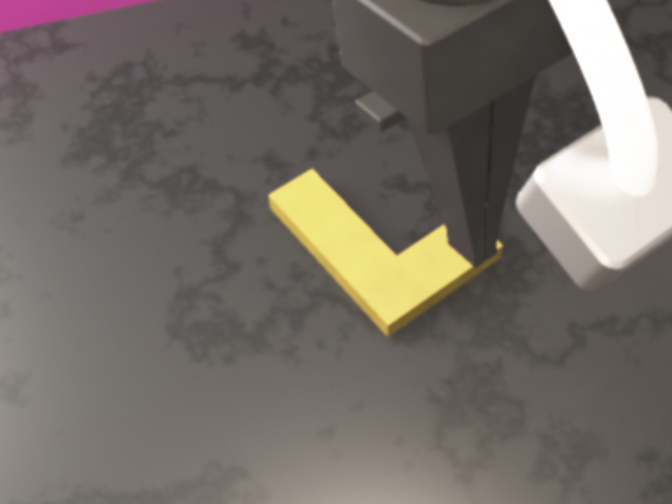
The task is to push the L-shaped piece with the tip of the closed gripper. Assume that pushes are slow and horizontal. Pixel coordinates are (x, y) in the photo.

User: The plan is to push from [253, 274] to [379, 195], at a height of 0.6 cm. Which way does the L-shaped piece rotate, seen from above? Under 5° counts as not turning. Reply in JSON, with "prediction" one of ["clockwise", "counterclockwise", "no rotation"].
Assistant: {"prediction": "clockwise"}
